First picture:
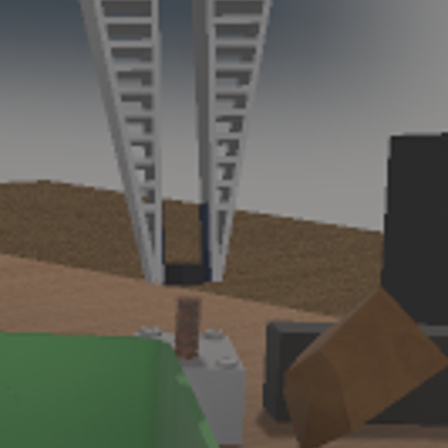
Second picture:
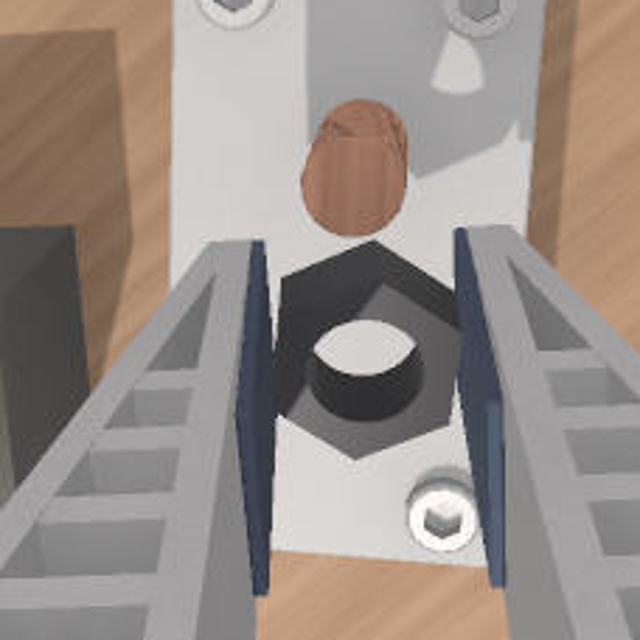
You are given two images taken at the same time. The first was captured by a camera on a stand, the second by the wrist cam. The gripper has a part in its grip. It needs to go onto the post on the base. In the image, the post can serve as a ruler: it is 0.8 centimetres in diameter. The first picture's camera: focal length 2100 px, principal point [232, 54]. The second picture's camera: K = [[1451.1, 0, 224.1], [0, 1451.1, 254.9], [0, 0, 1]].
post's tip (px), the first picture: [189, 298]
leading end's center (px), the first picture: [183, 285]
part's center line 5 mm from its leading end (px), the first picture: [182, 269]
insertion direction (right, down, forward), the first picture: [-0.06, 1.00, 0.04]
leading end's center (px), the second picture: [363, 326]
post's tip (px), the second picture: [352, 188]
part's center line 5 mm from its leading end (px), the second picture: [364, 359]
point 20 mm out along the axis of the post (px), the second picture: [337, 259]
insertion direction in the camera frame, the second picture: [0.13, -0.26, 0.96]
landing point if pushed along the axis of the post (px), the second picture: [364, 318]
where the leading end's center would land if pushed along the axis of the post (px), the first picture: [182, 292]

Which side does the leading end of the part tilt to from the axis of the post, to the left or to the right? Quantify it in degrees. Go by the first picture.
right, 4.9 degrees

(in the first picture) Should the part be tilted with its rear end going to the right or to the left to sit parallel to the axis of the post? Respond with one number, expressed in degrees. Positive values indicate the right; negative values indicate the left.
4.9

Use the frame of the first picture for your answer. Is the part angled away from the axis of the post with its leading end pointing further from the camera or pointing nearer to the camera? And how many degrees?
nearer, 9.7 degrees

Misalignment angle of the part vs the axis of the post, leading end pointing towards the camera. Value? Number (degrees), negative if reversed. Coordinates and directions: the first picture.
9.7

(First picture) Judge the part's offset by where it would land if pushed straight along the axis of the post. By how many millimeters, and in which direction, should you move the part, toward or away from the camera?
9.9 mm toward the camera

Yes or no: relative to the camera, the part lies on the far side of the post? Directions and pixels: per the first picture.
Yes

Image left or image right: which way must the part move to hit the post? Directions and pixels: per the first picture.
Image right

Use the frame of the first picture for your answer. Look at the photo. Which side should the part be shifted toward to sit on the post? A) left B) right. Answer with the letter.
B

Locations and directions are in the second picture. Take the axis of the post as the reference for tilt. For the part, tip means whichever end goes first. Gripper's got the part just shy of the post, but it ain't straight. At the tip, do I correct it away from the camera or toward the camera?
Away

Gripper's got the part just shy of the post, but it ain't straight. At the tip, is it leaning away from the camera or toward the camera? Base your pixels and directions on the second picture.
Toward
